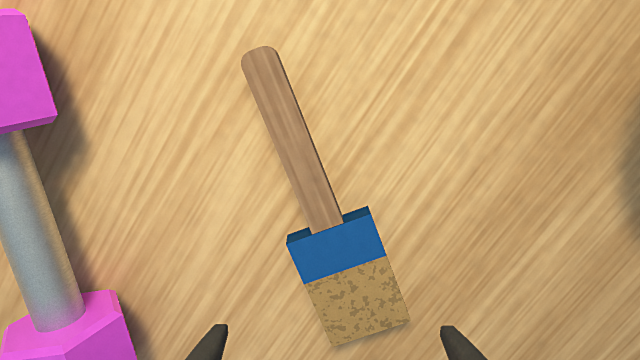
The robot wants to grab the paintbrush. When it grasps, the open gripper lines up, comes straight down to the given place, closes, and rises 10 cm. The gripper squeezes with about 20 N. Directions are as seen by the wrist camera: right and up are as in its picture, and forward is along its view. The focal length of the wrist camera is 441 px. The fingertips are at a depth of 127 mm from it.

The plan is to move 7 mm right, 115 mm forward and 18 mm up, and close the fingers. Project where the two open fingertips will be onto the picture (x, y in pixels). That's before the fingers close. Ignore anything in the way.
[285, 225] and [396, 226]

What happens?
It's held firmly, and lifts cleanly.
